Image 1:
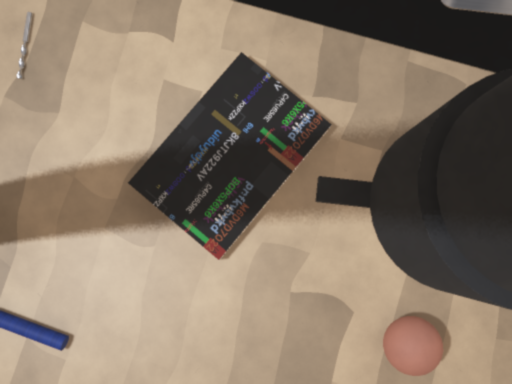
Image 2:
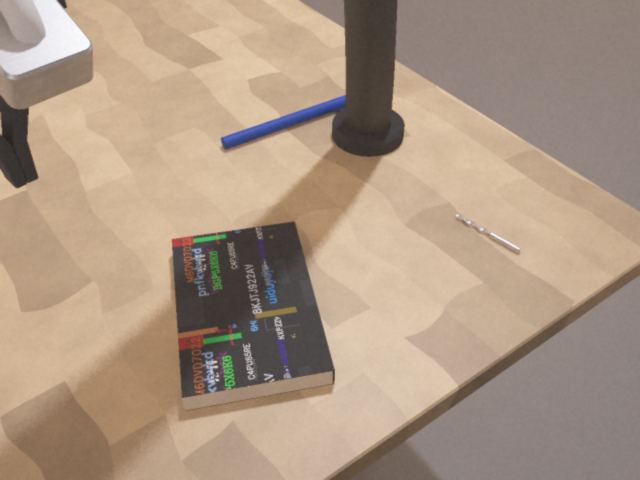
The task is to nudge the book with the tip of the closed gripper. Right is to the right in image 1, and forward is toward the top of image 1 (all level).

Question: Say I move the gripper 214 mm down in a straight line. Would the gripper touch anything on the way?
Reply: Yes
